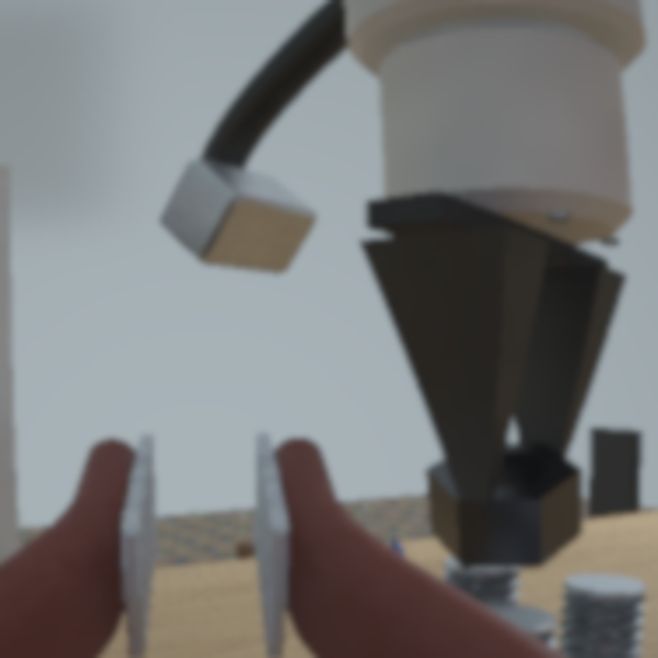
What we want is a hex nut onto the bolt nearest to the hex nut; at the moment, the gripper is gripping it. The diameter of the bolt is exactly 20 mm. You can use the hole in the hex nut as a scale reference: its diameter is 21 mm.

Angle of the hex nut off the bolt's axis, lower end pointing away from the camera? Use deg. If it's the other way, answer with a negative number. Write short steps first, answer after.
If it were straight, the hex nut would be seen about 81° from end-on
It's seen about 62° from end-on
Its rear end leans 81 - 62 = 19° nearer to the camera, so its lower end points further from the camera
So: +19

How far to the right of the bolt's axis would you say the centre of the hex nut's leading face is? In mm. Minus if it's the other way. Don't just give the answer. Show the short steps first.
Lower end at (505, 534), bolt at (482, 561)
Gap along the axis ≈ 7.3 mm
Pushed straight on, it lands at (504, 564)
Its miss has a component of 22.4 px to the right
Scale that way ≈ 4.08 px/mm
Offset = 22.4 / 4.08 = 5.5 mm
So: +5.5

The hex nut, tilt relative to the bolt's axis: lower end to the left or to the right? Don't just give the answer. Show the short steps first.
Lower end at (505, 534)
10 mm back along its center line: (504, 496)
If it were straight, that would be at (507, 492)
The difference has a component of 2.5 px to the left
At about 4.18 px/mm, that's 2.5 / 4.18 = 0.6 mm
Its rear end leans asin(0.6 / 10) = 3° that way, so its lower end points to the right
So: Right

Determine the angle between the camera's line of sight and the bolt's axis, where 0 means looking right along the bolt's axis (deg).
79

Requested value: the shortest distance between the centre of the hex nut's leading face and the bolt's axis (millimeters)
6.2

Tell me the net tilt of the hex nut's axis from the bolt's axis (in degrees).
19
